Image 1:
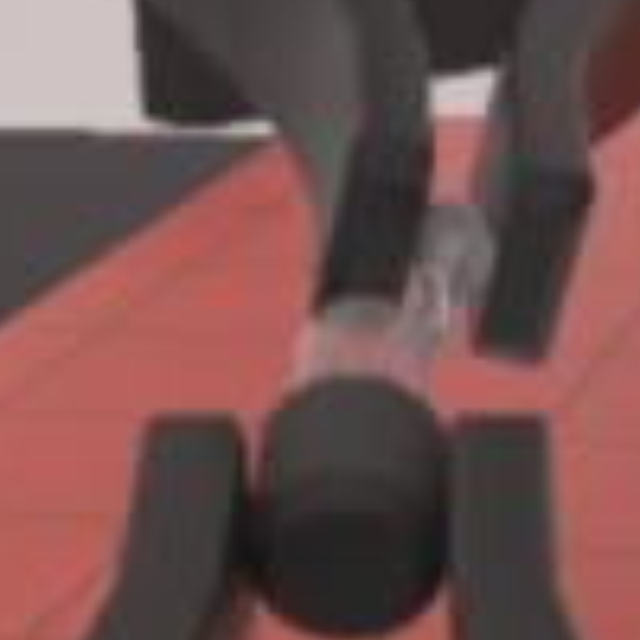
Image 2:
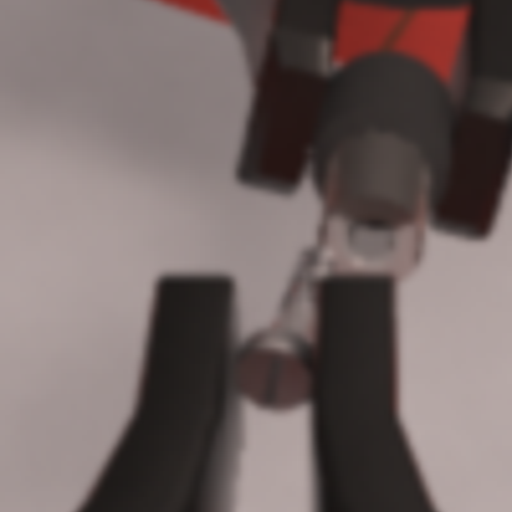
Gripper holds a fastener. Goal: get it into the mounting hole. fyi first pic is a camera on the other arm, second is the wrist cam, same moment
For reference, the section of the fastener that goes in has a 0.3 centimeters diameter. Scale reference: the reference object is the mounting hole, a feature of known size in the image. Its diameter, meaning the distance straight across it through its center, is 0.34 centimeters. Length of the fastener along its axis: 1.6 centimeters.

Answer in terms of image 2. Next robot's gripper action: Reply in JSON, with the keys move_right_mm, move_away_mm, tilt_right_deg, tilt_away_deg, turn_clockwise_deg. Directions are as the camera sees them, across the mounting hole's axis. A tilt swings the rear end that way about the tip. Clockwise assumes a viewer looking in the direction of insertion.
{"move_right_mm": 3.6, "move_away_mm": -0.3, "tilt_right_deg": 6, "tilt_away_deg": -1, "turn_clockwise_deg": 0}
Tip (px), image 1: [424, 341]
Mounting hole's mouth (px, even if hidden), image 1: [364, 357]
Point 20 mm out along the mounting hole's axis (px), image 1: [377, 213]
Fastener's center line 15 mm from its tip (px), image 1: [453, 242]
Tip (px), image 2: [318, 263]
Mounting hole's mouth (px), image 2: [369, 243]
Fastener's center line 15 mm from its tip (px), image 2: [276, 373]
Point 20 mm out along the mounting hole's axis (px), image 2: [351, 388]
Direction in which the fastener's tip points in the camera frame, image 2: [0.18, -0.55, 0.81]
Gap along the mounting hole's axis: 3.4 mm
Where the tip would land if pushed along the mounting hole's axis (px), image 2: [321, 240]
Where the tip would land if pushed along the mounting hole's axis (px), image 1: [422, 367]

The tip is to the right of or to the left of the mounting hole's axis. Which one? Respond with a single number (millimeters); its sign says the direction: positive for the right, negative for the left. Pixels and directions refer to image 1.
3.6

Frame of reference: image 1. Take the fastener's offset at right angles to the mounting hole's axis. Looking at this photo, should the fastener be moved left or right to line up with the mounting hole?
It should be moved left.
